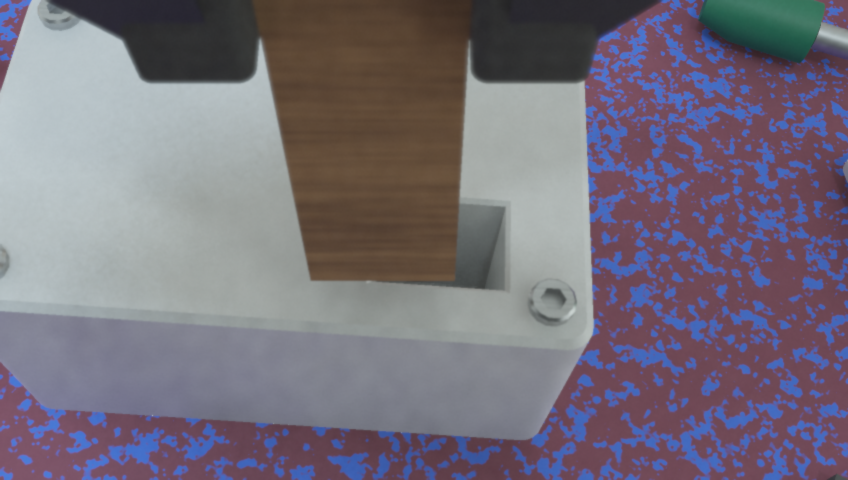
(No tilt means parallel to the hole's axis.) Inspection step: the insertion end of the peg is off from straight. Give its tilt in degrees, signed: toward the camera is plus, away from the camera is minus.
3°
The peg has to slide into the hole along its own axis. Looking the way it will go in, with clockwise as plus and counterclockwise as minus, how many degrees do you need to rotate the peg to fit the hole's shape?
+3°
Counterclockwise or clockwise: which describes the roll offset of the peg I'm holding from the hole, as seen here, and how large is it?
Counterclockwise, 3°.
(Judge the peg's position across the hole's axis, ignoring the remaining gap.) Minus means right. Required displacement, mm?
-7.0 mm
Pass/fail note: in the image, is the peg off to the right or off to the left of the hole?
Off to the left
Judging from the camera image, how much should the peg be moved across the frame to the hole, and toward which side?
7.0 mm toward the right
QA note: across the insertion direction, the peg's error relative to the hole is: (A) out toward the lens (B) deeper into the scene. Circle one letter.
A
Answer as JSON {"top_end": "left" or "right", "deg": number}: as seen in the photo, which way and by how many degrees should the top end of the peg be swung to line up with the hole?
{"top_end": "right", "deg": 3}
